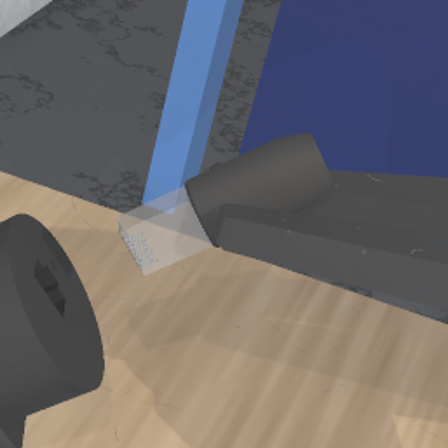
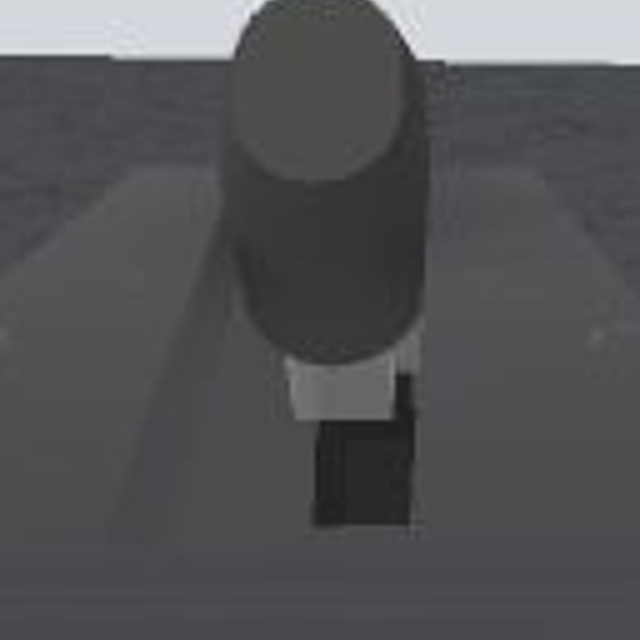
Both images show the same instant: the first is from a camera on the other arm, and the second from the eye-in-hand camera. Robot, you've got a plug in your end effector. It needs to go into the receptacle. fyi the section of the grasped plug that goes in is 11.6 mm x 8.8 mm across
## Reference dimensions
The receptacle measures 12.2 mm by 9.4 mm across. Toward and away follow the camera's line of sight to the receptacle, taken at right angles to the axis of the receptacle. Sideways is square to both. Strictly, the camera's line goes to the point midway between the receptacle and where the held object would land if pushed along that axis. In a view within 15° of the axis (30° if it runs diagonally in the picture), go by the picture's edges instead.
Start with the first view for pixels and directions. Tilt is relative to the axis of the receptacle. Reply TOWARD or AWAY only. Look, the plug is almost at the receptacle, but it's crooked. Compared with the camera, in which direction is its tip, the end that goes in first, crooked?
TOWARD
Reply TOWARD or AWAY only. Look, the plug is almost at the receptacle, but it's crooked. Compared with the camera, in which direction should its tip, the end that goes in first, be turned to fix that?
AWAY
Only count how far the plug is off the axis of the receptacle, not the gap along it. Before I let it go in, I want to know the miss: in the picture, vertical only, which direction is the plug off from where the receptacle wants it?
Up
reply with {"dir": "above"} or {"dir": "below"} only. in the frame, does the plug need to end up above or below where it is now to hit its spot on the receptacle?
{"dir": "below"}
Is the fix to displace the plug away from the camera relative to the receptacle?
No
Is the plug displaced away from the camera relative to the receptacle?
Yes
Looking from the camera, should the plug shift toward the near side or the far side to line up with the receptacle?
Near side
